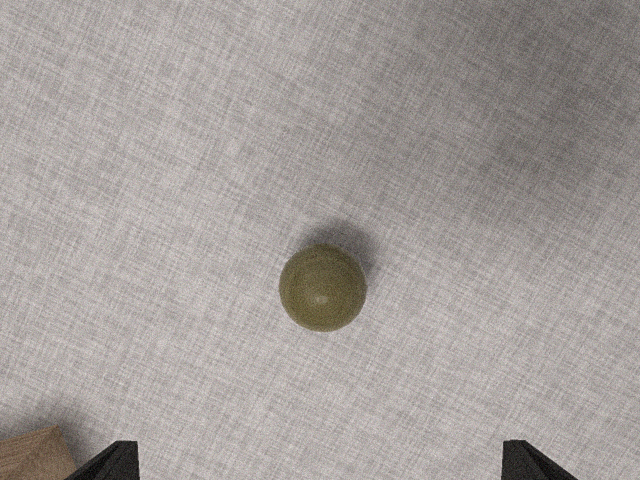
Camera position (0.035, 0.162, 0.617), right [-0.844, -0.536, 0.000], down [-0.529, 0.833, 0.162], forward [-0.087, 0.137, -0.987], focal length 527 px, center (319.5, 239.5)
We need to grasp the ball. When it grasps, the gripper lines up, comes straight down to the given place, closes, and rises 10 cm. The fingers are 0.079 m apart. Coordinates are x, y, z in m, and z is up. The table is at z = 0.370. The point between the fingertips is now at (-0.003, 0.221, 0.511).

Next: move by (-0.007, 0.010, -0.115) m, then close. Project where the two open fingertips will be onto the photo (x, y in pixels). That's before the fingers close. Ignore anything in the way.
(230, 344) and (410, 343)

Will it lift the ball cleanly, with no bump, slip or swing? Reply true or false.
false

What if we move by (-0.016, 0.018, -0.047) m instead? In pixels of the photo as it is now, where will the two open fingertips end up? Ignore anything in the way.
(205, 456) and (456, 456)

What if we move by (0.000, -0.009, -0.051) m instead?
(208, 357) and (461, 357)

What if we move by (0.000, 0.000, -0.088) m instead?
(217, 338) and (422, 338)
